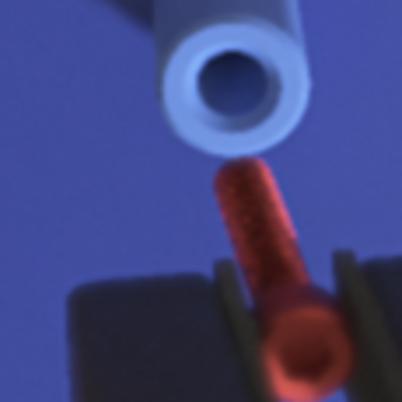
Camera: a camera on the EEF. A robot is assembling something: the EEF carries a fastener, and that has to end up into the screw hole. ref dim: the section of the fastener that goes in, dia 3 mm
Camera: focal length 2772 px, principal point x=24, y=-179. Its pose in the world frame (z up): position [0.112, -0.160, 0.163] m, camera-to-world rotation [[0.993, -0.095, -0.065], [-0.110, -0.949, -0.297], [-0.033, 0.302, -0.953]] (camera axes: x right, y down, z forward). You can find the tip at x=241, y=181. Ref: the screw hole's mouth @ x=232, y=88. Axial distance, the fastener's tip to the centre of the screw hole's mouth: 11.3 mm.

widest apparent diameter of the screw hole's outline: 74 px
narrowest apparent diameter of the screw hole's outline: 68 px
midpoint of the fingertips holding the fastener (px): x=283, y=313
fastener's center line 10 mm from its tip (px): x=274, y=271
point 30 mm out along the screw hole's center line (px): x=259, y=358

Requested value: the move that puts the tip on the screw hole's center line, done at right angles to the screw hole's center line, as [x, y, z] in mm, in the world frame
[0.0, 0.2, 0.0]

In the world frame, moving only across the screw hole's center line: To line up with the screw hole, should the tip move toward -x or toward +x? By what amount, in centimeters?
0.00 cm

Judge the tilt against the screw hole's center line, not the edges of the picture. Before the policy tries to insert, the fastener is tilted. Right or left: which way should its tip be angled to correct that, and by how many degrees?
Right, 6.4 degrees

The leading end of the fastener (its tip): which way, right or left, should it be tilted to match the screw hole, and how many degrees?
Right, 6.4°
